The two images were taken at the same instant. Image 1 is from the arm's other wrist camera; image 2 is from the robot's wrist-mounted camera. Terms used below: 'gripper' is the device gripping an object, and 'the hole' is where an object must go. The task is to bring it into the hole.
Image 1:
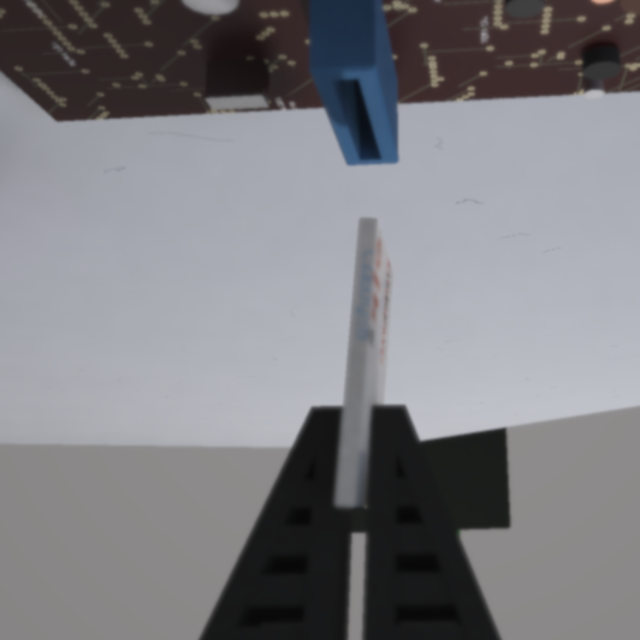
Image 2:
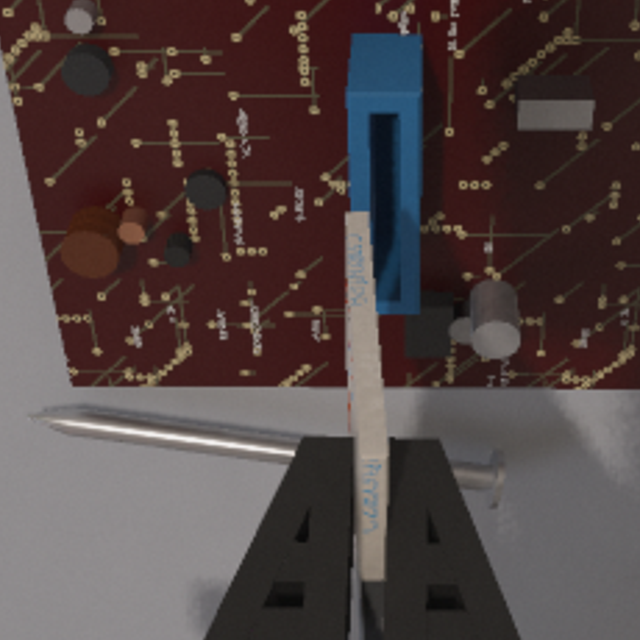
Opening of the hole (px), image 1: (359, 123)
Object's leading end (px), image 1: (378, 247)
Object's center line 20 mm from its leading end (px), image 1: (365, 404)
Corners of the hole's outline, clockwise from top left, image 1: (331, 80), (358, 78), (381, 159), (359, 160)
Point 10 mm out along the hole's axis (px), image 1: (359, 194)
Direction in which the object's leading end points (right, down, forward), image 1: [0.07, -0.97, 0.25]
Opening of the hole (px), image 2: (385, 212)
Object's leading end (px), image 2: (357, 310)
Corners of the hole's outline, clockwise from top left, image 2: (368, 112), (399, 113), (400, 301), (372, 301)
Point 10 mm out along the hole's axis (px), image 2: (383, 266)
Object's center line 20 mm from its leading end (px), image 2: (366, 455)
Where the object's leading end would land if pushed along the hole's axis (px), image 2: (363, 212)
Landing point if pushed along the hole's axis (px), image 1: (377, 122)

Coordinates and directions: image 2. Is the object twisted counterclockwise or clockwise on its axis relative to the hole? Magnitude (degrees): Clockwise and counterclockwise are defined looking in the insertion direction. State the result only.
1° clockwise

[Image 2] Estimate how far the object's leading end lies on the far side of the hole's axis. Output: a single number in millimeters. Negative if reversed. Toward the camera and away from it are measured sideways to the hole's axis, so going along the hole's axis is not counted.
+0.2

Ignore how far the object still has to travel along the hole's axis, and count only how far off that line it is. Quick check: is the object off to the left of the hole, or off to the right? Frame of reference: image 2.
It's off to the left.

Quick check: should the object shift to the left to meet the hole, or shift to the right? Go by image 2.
It should shift to the right.

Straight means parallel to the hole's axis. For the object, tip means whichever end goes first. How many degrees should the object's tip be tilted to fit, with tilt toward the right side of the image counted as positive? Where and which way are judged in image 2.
5°

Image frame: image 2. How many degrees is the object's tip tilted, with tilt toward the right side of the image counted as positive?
-5°
